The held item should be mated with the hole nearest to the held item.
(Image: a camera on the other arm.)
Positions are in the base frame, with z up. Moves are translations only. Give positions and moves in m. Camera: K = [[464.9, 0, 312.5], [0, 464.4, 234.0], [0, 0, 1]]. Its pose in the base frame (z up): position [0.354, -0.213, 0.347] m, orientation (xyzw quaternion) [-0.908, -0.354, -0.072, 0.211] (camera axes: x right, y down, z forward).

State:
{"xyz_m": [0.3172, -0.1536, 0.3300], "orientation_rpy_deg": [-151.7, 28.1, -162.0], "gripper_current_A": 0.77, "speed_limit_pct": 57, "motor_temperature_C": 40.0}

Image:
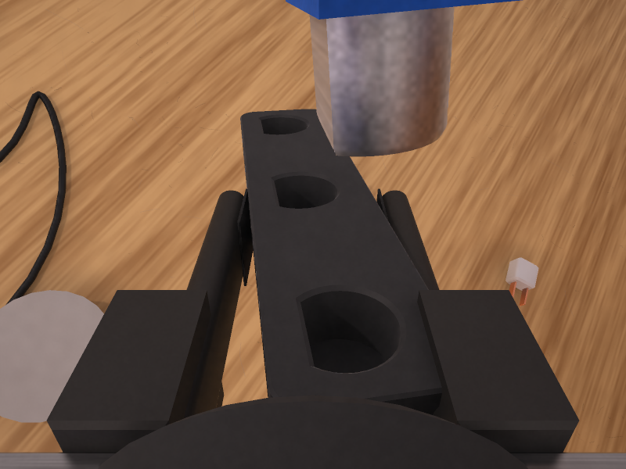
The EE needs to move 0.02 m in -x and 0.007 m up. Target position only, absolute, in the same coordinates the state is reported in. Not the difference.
[0.2972, -0.1536, 0.3370]

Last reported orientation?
[-151.7, 28.1, -162.0]

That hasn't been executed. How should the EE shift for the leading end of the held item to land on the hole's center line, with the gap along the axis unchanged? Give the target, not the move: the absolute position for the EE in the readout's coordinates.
[0.3126, -0.1480, 0.3242]
